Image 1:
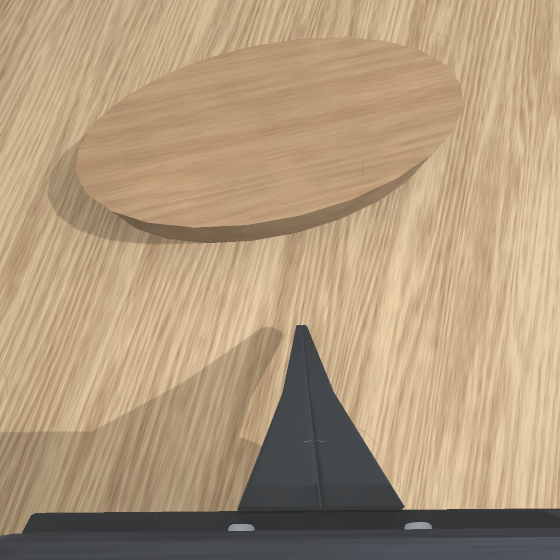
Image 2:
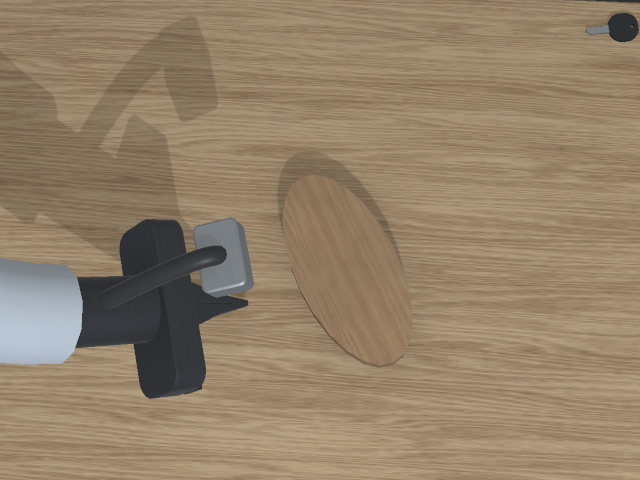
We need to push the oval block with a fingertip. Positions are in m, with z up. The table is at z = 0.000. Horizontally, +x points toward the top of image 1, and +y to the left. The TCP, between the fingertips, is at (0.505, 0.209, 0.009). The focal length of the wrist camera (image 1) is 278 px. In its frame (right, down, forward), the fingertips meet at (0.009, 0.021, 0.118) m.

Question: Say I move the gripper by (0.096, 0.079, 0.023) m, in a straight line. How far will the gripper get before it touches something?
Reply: About 0.054 m

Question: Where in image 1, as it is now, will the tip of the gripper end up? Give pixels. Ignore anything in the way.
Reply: (104, 85)
